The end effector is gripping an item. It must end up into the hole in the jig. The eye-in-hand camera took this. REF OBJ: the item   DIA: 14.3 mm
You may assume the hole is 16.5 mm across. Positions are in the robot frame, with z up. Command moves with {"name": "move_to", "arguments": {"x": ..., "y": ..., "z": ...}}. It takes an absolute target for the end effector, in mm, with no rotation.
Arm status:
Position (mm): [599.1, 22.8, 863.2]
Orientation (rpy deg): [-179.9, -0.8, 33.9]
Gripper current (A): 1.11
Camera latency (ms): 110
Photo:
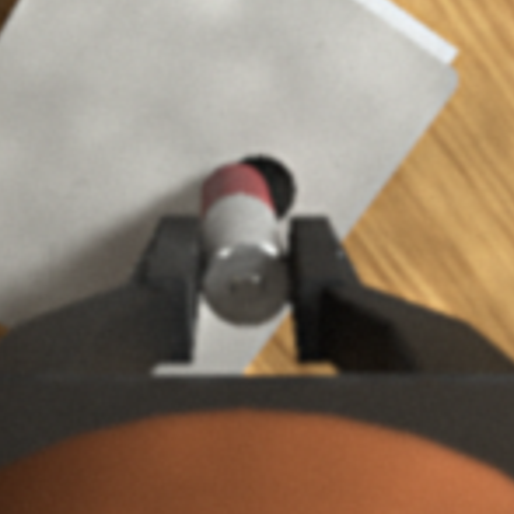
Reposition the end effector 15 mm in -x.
{"name": "move_to", "arguments": {"x": 584.1, "y": 22.8, "z": 863.2}}
